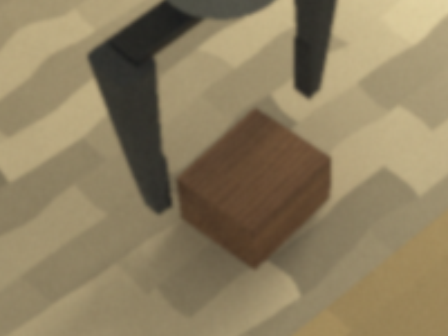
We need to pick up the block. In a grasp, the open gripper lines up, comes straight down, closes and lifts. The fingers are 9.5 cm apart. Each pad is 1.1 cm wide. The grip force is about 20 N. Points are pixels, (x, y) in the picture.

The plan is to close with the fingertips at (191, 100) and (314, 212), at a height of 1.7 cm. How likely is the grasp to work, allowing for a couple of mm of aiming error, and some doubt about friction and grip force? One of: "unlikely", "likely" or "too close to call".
likely
